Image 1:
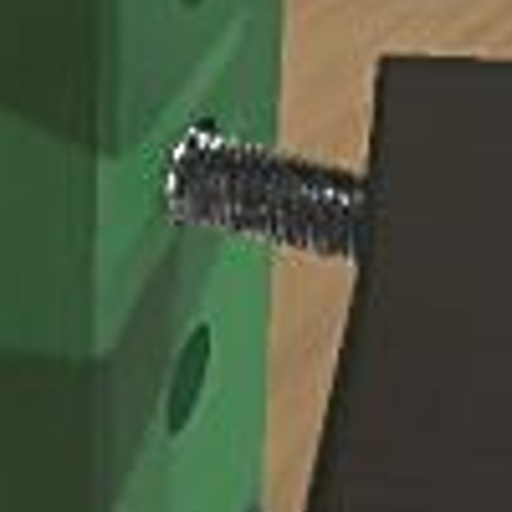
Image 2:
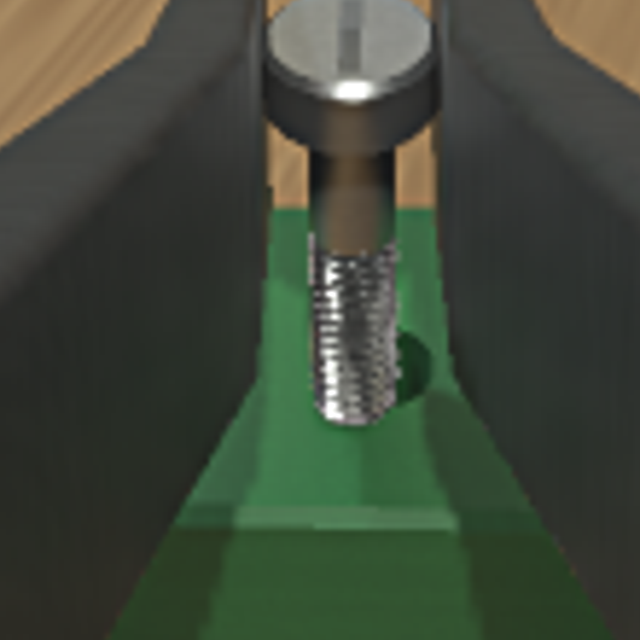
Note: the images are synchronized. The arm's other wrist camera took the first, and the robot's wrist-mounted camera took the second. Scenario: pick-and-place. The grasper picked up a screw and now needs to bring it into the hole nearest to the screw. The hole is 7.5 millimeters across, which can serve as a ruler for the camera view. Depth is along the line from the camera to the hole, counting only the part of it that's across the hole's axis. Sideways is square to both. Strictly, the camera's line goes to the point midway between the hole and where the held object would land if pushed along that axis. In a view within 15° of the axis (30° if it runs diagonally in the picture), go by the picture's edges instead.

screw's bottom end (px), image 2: (355, 395)

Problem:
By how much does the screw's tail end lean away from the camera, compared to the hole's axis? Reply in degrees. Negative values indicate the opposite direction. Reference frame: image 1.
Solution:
0
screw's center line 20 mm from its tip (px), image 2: (351, 170)
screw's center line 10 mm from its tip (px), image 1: (317, 206)

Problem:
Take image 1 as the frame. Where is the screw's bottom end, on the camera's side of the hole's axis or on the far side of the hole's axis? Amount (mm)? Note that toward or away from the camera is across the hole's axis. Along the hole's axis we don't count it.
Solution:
3.4 mm to the camera's side
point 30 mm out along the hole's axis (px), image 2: (380, 20)
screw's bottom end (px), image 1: (180, 173)
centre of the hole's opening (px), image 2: (382, 366)
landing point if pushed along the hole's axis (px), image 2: (355, 397)
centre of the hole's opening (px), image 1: (195, 172)
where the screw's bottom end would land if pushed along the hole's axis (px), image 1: (178, 172)
